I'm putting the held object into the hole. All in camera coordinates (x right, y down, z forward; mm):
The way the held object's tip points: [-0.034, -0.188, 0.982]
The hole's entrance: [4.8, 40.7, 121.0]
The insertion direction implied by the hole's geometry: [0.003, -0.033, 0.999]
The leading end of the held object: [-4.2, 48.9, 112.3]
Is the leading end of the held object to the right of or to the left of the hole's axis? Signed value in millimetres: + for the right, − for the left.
-9.0
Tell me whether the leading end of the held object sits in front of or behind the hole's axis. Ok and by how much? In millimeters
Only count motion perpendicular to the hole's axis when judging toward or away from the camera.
8.0 mm behind
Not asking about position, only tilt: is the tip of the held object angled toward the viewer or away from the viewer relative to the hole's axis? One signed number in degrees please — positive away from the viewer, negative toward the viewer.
-9
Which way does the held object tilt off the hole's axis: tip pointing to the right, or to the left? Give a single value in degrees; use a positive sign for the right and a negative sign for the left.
-2
